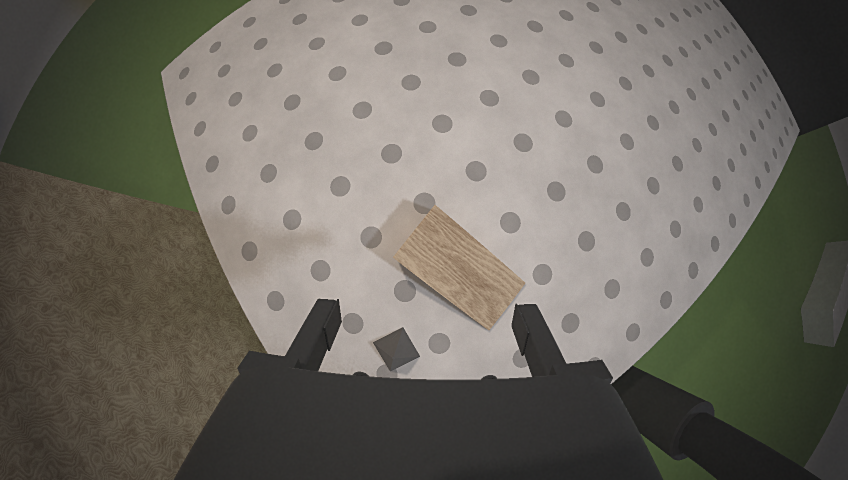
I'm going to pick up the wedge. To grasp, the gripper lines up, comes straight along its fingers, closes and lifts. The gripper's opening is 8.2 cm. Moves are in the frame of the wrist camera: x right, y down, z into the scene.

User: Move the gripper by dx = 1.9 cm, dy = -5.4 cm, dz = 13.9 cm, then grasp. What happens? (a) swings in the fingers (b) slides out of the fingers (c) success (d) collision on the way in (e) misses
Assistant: b
